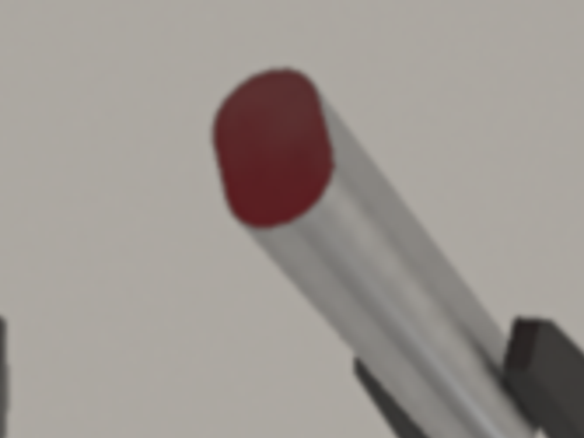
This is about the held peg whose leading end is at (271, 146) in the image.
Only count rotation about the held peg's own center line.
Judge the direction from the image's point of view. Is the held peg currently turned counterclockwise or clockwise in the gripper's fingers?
counterclockwise

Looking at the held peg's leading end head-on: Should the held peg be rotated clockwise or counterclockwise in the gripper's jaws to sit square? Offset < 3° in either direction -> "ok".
clockwise
